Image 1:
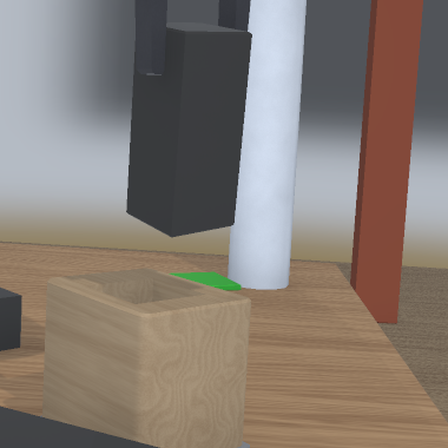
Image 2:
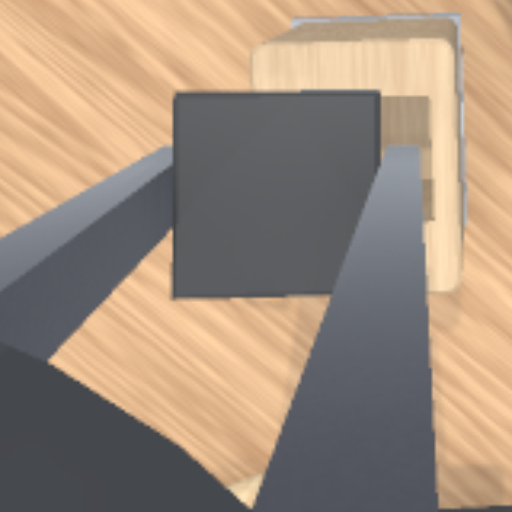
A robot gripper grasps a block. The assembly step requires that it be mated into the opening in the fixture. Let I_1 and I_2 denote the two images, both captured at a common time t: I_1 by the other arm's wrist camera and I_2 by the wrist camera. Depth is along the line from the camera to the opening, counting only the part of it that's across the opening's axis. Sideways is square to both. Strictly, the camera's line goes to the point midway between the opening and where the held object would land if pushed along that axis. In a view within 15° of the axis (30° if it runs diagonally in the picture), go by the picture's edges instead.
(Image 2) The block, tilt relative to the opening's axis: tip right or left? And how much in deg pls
Left, 0.3 degrees
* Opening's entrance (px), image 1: [145, 290]
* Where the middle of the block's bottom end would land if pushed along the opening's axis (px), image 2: [334, 128]

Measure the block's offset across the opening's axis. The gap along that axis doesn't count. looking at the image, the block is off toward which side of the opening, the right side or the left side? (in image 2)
the left side

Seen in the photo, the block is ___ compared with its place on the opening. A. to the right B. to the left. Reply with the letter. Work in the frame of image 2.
B
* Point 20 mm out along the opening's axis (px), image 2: [358, 180]
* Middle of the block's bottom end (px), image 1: [179, 220]
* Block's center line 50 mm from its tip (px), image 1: [188, 104]
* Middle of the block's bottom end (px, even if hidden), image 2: [314, 155]

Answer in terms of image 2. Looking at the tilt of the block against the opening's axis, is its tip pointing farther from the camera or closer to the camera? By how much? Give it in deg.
Farther, 11.8 degrees

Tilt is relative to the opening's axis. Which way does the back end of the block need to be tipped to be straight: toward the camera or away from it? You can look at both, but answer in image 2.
The back end needs to be tipped away from the camera.
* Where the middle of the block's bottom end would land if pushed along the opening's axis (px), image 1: [175, 292]
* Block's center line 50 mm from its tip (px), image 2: [295, 174]
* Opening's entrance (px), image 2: [367, 160]
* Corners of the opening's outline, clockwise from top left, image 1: [84, 286], [153, 278], [206, 294], [135, 304]
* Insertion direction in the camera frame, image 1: [-0.06, 0.99, 0.10]
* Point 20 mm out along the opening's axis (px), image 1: [147, 244]

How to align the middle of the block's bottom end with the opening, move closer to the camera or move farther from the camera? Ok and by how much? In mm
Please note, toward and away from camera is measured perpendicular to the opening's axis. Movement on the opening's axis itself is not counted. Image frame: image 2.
Farther, 3.4 mm

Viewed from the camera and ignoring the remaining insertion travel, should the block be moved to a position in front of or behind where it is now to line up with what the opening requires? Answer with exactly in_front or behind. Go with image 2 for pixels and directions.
behind

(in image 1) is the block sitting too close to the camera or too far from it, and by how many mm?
too close to the camera, 2.1 mm

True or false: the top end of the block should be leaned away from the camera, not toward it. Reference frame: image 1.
True

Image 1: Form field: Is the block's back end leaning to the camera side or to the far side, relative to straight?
The back end leans 11.7° to the camera side.
